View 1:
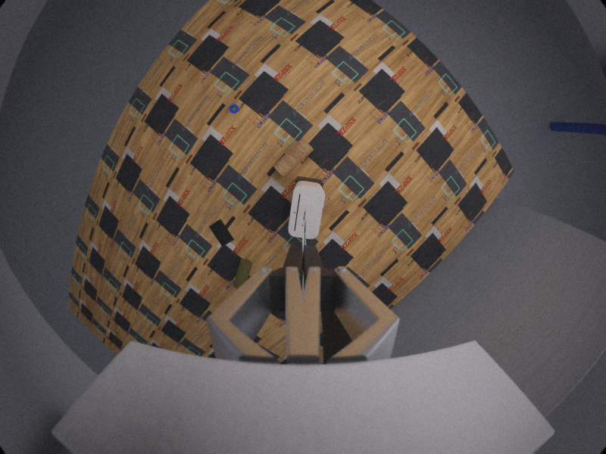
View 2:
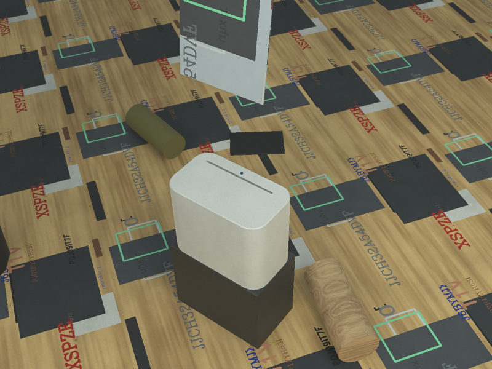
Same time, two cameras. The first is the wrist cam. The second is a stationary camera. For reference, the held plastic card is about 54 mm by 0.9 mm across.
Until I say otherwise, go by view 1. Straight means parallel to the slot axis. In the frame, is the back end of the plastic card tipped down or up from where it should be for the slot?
up
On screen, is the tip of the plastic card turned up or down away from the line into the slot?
down
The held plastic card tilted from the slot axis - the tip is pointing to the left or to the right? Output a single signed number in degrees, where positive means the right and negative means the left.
1
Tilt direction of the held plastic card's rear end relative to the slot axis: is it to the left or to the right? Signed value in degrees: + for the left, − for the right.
1
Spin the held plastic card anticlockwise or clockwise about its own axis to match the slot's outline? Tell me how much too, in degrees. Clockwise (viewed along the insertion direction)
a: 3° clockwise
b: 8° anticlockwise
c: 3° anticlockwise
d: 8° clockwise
d
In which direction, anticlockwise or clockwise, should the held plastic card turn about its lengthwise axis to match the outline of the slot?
Clockwise
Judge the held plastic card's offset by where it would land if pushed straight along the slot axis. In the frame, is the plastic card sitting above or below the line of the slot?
Below
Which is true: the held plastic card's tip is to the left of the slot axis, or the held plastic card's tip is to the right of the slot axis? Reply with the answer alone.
Right
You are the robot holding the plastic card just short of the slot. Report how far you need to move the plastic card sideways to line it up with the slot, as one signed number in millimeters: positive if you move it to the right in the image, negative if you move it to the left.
-12.3 mm
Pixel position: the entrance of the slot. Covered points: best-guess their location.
(297, 213)
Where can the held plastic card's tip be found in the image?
(305, 232)
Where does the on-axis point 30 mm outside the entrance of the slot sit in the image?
(296, 218)
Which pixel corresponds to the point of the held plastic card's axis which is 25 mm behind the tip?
(305, 238)
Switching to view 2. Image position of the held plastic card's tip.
(221, 88)
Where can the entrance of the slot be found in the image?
(238, 176)
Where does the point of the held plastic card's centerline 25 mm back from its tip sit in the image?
(222, 51)
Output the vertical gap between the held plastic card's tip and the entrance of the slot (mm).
77.7
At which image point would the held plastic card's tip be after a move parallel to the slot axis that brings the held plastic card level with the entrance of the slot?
(226, 187)
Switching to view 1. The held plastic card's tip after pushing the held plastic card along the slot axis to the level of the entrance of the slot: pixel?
(305, 214)
